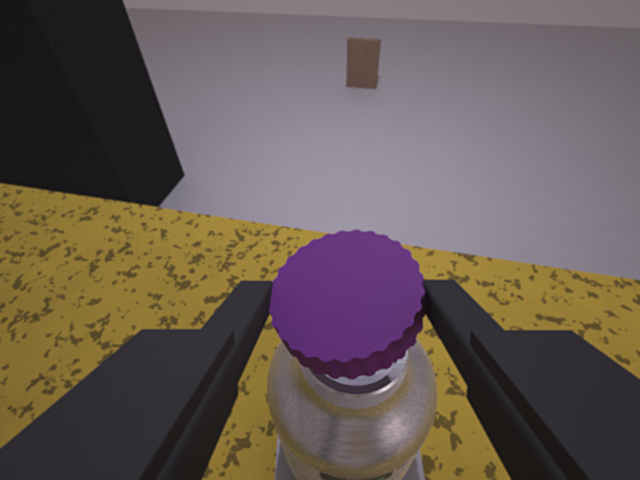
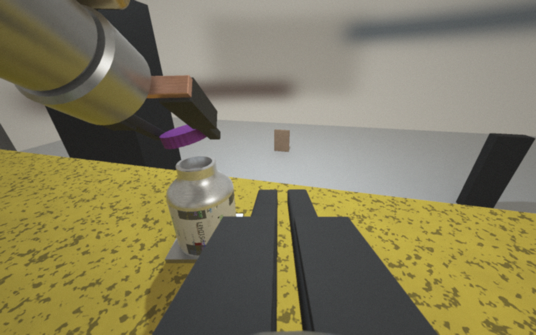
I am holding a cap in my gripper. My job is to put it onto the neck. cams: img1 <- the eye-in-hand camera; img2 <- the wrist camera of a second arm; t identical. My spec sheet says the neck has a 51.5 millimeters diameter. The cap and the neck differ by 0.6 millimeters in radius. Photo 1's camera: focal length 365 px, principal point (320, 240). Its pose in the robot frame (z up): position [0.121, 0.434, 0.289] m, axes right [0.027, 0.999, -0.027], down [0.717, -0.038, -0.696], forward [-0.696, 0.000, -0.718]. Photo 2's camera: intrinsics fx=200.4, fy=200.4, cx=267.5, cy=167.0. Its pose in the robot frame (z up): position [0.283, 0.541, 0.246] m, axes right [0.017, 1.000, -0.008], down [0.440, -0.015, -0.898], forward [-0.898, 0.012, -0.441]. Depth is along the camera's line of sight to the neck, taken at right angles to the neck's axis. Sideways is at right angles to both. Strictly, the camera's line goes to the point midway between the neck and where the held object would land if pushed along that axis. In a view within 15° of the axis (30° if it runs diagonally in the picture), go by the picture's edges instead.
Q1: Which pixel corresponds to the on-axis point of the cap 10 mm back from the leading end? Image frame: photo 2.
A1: (184, 132)
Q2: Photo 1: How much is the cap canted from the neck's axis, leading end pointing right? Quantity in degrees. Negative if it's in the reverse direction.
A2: 12
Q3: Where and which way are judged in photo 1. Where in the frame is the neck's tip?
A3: (353, 340)
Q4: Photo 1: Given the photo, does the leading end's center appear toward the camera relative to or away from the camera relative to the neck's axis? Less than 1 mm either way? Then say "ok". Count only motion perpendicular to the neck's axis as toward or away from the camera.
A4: toward
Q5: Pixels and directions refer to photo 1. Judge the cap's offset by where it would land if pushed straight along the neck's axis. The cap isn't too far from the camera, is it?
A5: No, it isn't.
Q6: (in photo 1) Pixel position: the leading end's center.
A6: (349, 306)
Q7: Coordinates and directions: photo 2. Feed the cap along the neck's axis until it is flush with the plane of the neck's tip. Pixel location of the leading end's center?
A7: (192, 163)
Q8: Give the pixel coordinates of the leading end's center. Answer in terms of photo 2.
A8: (188, 139)
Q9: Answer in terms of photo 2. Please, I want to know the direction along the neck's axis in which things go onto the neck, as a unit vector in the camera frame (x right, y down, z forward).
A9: [0.01, 0.90, 0.44]
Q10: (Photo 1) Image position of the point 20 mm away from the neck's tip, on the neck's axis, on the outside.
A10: (355, 316)
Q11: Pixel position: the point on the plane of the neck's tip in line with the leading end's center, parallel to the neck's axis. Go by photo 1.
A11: (347, 348)
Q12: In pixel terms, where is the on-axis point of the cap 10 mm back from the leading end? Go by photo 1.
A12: (344, 292)
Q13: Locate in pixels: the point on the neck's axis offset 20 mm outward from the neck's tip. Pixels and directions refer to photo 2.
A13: (193, 148)
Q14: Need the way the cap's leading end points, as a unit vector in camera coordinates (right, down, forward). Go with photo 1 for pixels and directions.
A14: [0.24, 0.67, 0.70]
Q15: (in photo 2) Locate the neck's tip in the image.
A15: (196, 162)
